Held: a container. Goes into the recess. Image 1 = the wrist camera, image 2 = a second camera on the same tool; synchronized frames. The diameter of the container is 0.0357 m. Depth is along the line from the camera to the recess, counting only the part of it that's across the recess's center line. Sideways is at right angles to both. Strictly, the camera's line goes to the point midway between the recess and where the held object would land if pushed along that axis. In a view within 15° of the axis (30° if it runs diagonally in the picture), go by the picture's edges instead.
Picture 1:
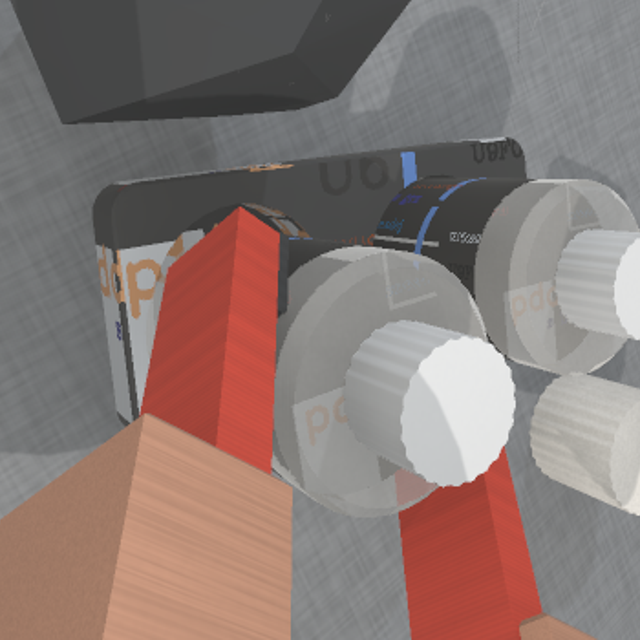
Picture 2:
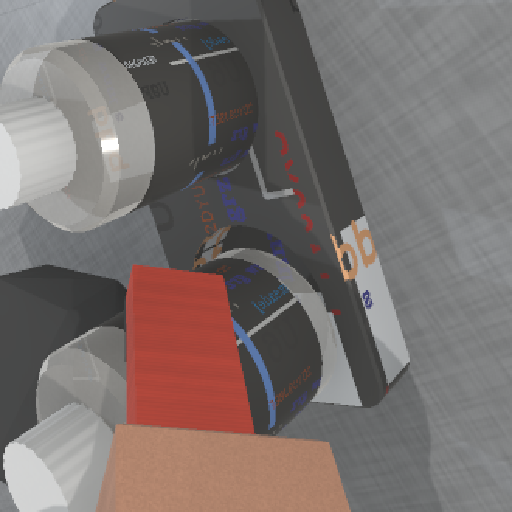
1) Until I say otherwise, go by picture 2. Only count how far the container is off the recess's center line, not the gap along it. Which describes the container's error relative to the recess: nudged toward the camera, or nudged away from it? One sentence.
It's nudged toward the camera.
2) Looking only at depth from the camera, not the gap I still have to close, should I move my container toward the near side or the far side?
Toward the far side.
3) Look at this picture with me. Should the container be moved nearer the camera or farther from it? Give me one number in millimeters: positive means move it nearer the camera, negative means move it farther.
-1.5 mm
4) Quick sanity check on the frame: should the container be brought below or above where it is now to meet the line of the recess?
Above
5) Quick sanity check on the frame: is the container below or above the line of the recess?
Below
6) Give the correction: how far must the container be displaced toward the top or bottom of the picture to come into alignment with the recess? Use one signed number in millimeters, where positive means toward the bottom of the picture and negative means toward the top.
-4.9 mm
